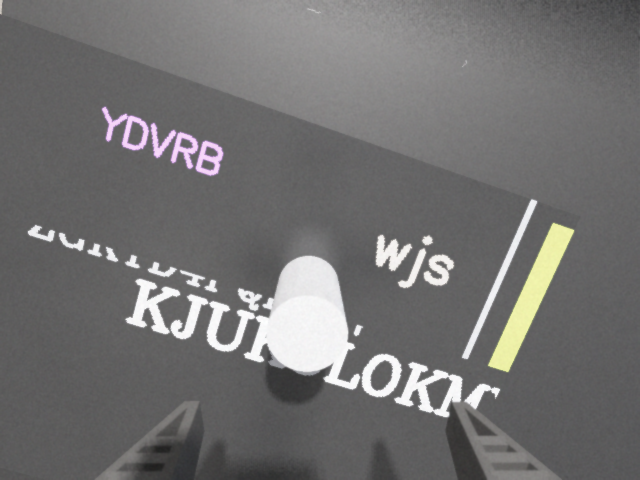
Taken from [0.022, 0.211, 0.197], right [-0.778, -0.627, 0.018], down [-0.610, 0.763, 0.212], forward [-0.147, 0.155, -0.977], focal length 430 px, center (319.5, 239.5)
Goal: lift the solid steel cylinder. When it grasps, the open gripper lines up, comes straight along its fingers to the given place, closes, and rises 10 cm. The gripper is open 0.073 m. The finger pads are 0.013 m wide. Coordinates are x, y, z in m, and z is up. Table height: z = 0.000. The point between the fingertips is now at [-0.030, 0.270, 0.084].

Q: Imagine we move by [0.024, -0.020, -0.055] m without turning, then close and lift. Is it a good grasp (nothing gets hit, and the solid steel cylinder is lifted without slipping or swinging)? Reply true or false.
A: true
